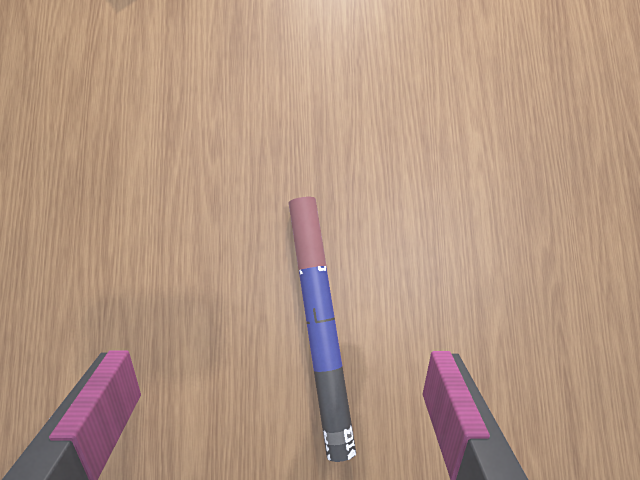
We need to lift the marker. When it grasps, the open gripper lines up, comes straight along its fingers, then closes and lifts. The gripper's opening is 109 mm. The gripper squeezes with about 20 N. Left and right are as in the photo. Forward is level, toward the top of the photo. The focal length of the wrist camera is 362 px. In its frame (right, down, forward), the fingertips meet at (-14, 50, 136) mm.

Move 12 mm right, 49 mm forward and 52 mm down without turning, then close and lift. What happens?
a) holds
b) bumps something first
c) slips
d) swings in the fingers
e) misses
c

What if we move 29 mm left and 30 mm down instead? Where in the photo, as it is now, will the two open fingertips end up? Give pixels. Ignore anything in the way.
(103, 359) and (343, 359)

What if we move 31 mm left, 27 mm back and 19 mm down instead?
(77, 430) and (341, 430)
